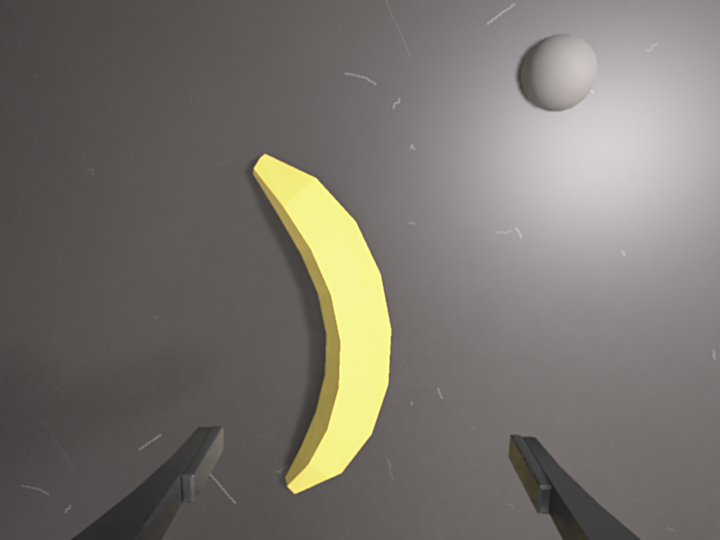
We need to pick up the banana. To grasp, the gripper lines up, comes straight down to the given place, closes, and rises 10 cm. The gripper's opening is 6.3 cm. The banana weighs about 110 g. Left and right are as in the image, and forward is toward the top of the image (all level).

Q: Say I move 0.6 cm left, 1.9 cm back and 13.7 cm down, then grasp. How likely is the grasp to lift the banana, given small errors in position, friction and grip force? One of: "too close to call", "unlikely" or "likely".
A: unlikely
